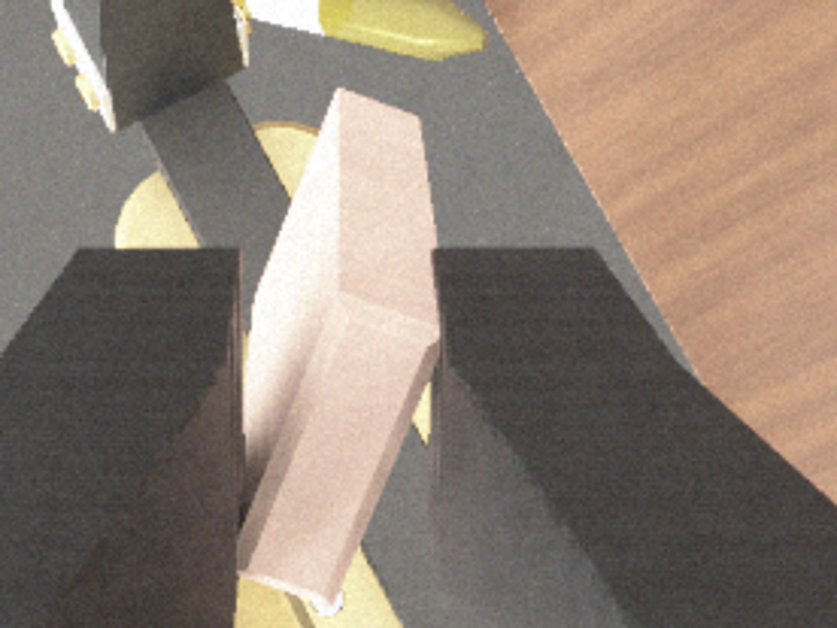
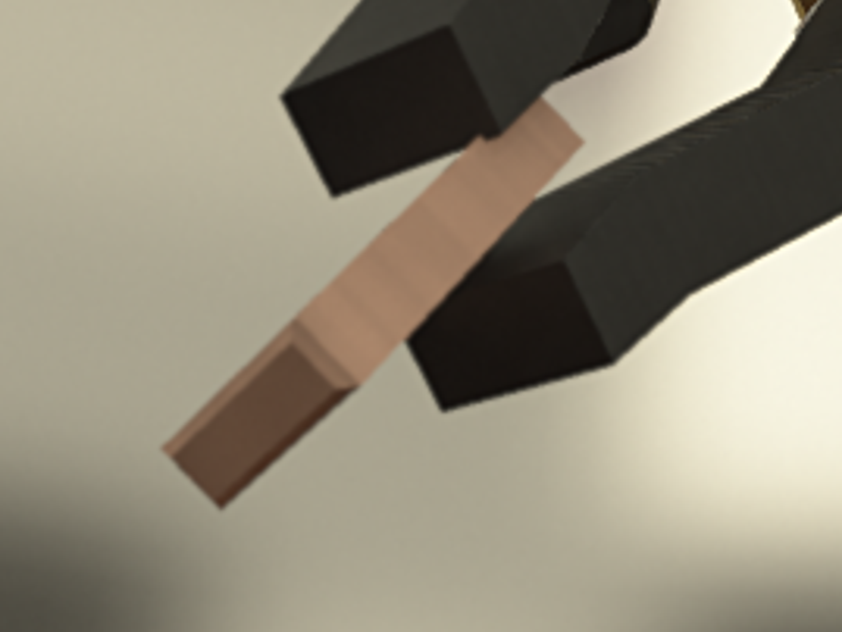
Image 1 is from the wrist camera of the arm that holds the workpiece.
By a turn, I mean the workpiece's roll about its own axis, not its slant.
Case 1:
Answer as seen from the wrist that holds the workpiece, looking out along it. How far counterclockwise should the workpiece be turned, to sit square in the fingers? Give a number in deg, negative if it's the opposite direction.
21
